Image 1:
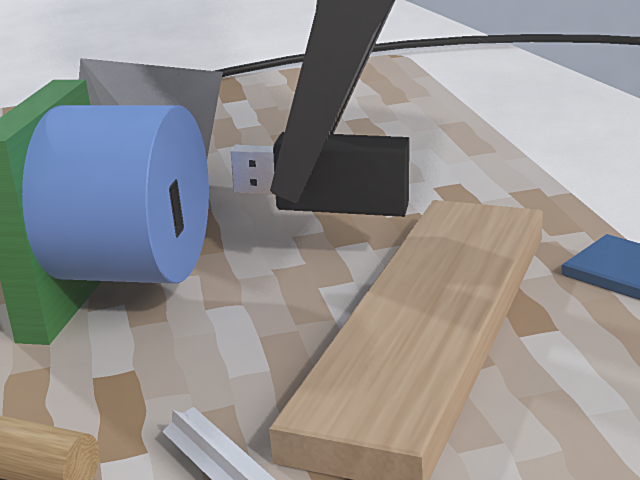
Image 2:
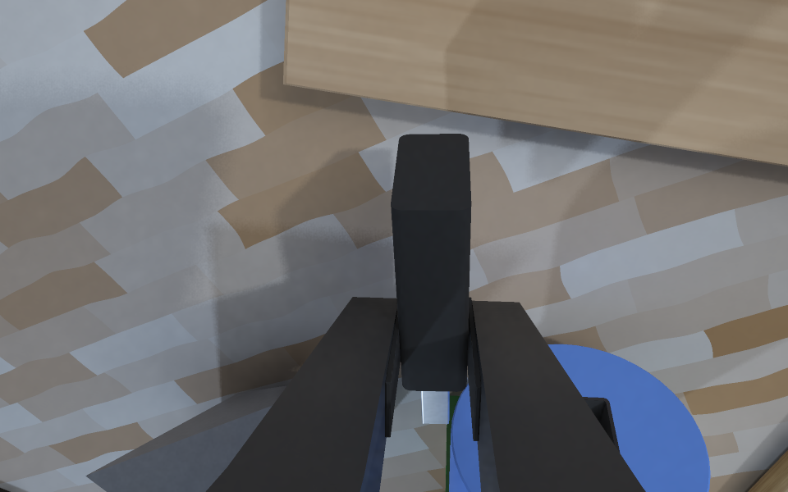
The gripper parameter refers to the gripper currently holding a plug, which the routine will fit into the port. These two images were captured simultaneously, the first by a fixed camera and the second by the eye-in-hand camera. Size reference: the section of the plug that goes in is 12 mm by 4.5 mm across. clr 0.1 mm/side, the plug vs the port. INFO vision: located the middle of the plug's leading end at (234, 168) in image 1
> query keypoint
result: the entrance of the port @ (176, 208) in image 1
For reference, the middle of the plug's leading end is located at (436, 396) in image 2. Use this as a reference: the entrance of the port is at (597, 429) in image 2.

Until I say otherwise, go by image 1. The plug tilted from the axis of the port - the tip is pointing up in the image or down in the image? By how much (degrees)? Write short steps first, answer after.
Tip at (234, 168)
30 mm back along its center line: (346, 174)
If it were straight, that would be at (346, 170)
The difference has a component of 4.0 px down in the image
At about 3.9 px/mm, that's 4.0 / 3.9 = 1.0 mm
Its rear end leans asin(1.0 / 30) = 2° that way, so its tip points up in the image
So: Up, 2 degrees
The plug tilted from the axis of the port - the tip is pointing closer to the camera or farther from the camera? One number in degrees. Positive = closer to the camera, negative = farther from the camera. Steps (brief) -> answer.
Tip at (234, 168)
30 mm back along its center line: (346, 174)
If it were straight, that would be at (346, 170)
The difference has a component of 0.7 px farther from the camera
At about 0.76 px/mm, that's 0.7 / 0.76 = 0.9 mm
Its rear end leans asin(0.9 / 30) = 2° that way, so its tip points closer to the camera
So: 2
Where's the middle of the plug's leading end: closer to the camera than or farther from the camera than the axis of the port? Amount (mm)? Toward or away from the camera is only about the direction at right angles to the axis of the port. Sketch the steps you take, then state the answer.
Image 1: tip at (234, 168), port at (176, 208)
Image 2: tip at (436, 396), port at (597, 429)
Let g be the gap along the axis, d the offset away from image 1's camera, and s the offset downward in image 1
s ≈ -10.2 mm
In image 1 it looks 14.8 mm out along the axis: 0.94 g + 0.35 d + 0.01 s = 14.8
In image 2 it looks -26.6 mm across the axis (right is positive): -1.0 d + 0.05 s = -26.6
Solving: g = 6.1 mm, d = 26.1 mm
So: Farther, 26.1 mm
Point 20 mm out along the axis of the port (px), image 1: (256, 210)
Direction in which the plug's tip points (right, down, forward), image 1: [-0.98, -0.06, 0.18]
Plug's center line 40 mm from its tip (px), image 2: (432, 203)
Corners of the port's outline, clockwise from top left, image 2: (578, 399), (605, 400), (617, 461), (588, 460)
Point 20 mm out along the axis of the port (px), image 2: (618, 353)
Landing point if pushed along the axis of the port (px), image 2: (436, 417)
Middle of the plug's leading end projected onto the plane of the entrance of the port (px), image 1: (211, 168)
